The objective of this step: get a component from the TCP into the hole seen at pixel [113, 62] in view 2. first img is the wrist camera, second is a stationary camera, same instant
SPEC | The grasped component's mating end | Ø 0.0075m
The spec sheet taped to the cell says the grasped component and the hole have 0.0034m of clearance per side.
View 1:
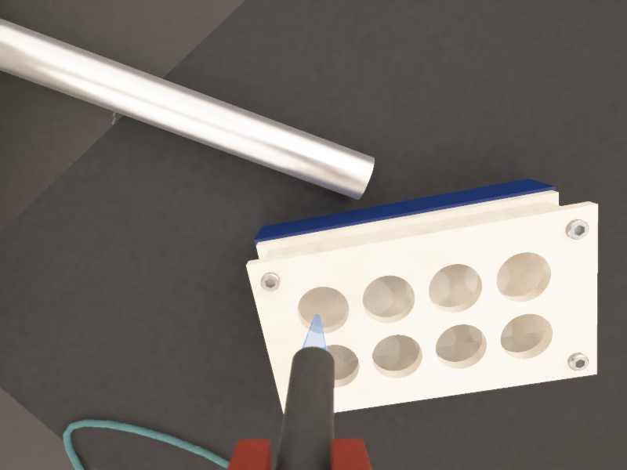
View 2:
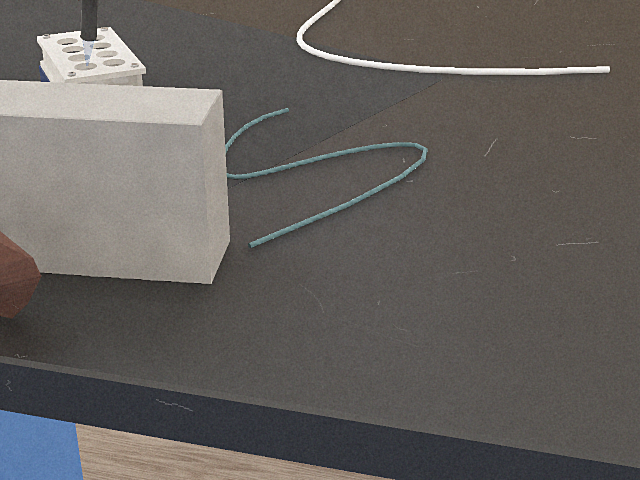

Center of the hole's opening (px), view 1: (334, 366)
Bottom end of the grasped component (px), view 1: (317, 316)
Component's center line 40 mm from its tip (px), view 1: (306, 449)
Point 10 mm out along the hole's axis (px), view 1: (335, 389)
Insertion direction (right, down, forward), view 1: [0.02, -0.28, 0.96]
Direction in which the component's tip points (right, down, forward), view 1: [0.06, -0.42, 0.91]
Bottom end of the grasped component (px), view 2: (87, 65)
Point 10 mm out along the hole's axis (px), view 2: (112, 47)
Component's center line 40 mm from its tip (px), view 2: (89, 2)
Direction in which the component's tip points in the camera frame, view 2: [-0.15, 0.86, 0.48]
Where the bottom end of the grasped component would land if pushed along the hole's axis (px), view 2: (87, 67)
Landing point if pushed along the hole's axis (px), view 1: (317, 314)
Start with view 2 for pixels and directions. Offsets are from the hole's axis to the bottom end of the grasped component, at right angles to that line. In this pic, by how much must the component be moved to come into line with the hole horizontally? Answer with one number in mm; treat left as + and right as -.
-16.5 mm
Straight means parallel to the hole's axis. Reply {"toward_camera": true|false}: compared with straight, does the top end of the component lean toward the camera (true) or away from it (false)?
{"toward_camera": true}
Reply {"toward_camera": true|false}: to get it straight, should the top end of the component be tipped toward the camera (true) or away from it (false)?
{"toward_camera": false}
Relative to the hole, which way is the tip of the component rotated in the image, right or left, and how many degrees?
Left, 8 degrees
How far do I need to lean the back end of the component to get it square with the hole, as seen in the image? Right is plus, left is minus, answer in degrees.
-8°
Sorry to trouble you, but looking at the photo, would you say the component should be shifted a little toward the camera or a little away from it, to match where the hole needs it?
away
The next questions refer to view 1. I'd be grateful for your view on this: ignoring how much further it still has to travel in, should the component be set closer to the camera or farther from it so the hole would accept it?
farther
